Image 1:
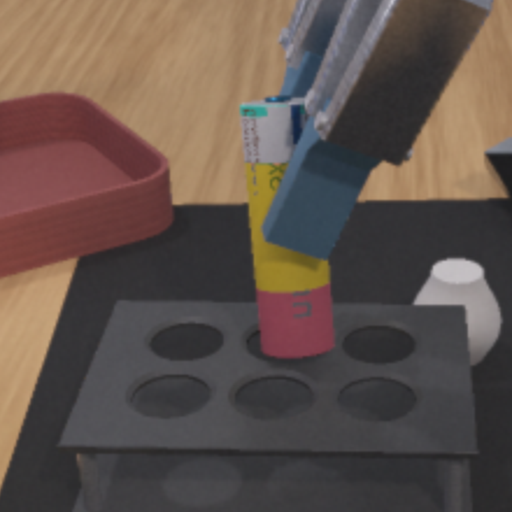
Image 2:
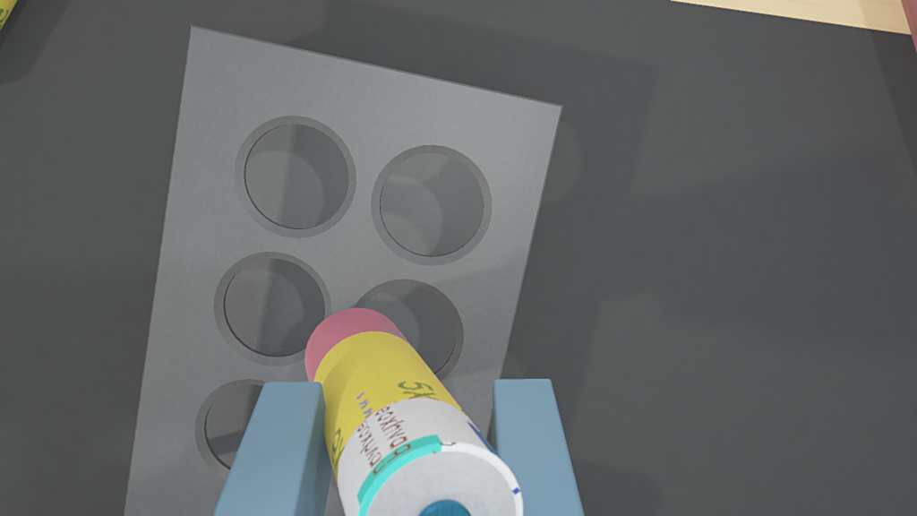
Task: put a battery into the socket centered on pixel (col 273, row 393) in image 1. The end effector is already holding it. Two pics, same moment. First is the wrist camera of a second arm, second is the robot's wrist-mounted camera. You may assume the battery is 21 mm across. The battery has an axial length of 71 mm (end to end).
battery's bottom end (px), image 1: (298, 348)
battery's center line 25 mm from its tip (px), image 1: (291, 263)
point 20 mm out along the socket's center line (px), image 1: (270, 331)
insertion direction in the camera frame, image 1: [0.00, 0.85, 0.53]
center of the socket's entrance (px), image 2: (272, 309)
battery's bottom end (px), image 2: (355, 356)
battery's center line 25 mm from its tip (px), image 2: (376, 397)
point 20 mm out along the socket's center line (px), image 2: (245, 337)
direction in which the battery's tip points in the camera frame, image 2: [-0.28, -0.16, 0.95]
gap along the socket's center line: 3 mm
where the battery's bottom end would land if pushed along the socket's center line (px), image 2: (357, 351)
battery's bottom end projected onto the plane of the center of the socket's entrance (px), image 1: (298, 356)
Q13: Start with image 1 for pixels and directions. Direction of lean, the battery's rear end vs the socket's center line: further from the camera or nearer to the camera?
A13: further
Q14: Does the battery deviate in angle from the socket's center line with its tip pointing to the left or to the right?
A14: right
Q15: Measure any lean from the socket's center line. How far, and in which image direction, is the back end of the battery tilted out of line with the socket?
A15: 2.3° to the left
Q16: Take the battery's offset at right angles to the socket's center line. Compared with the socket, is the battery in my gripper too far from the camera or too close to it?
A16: It's too far from the camera.
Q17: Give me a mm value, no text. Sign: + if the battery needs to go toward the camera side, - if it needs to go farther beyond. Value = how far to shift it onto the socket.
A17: 18
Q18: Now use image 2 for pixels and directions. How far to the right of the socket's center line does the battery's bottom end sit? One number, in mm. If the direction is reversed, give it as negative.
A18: 18
